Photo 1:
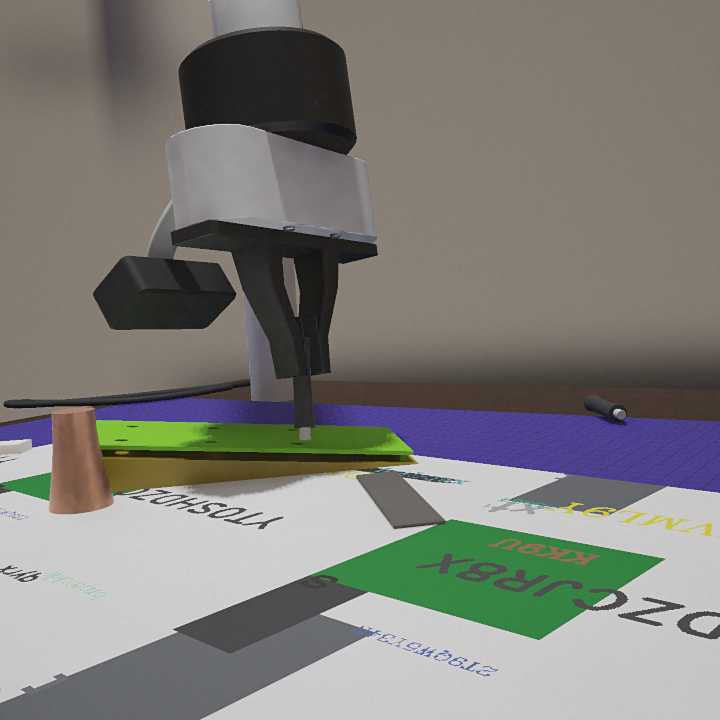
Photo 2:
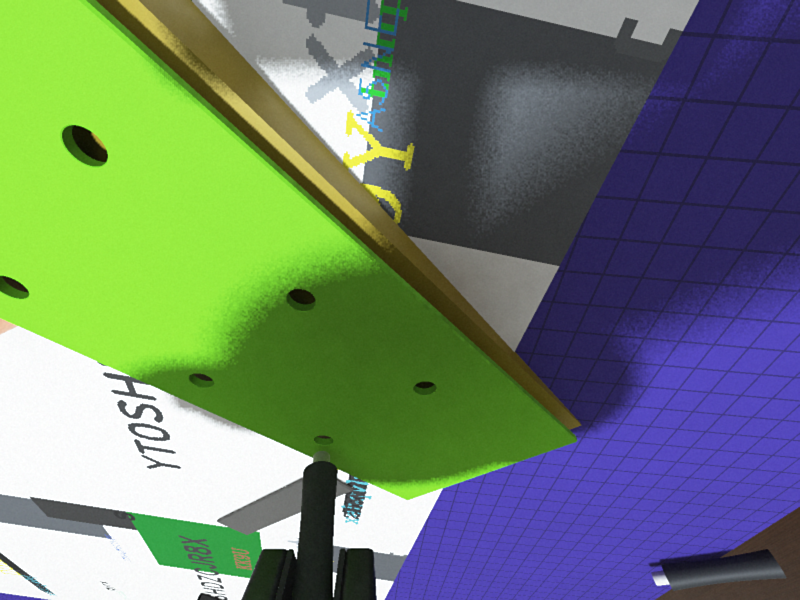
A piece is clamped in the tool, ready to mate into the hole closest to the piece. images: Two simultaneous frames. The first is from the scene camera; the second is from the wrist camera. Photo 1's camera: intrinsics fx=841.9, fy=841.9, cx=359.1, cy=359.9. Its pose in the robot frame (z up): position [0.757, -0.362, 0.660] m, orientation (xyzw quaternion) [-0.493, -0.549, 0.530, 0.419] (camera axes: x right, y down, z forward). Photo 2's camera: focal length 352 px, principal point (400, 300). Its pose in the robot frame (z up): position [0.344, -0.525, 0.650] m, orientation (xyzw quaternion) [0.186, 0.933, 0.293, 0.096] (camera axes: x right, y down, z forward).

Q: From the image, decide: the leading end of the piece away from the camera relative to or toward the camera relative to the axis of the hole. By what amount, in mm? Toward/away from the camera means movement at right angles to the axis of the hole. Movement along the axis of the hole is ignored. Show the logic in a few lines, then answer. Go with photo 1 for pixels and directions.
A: Photo 1: tip at (305, 440), hole at (297, 443)
Photo 2: tip at (321, 456), hole at (323, 440)
Let g be the gap along the axis, d the offset away from photo 1's camera, and s the offset to the right in photo 1
s ≈ 3.3 mm
In photo 1 it looks 1.6 mm out along the axis: 0.98 g + 0.17 d = 1.6
In photo 2 it looks 0.2 mm across the axis (right is positive): 0.65 d + 0.76 s = 0.2
Solving: g = 2.2 mm, d = -3.6 mm
Answer: toward, 3.6 mm

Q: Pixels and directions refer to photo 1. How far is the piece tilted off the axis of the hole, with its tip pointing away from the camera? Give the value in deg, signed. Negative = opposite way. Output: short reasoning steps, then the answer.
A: If it were straight, the piece would be seen about 80° from end-on
It's seen about 94° from end-on
Its back end leans 94 - 80 = 14° away from the camera, so its tip points toward the camera
Answer: -14

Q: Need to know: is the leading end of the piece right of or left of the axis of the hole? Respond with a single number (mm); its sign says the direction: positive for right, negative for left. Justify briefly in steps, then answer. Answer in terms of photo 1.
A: Tip at (305, 440), hole at (297, 443)
Gap along the axis ≈ 2.2 mm
Pushed straight in, it lands at (305, 445)
Its miss has a component of 7.6 px right
Scale that way ≈ 2.31 px/mm
Offset = 7.6 / 2.31 = 3.3 mm
Answer: 3.3

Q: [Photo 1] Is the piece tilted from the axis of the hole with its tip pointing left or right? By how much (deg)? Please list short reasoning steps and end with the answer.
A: Tip at (305, 440)
20 mm back along its center line: (302, 394)
If it were straight, that would be at (307, 394)
The difference has a component of 4.4 px left
At about 2.31 px/mm, that's 4.4 / 2.31 = 1.9 mm
Its back end leans asin(1.9 / 20) = 5° that way, so its tip points right
Answer: right, 5°
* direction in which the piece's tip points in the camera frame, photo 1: [0.07, 0.98, -0.17]
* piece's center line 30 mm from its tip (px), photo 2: (313, 574)
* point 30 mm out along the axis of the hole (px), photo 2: (301, 570)
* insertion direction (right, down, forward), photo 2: [0.00, -0.65, 0.76]
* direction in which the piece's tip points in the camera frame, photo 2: [-0.14, -0.46, 0.88]
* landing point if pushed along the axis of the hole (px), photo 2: (322, 448)
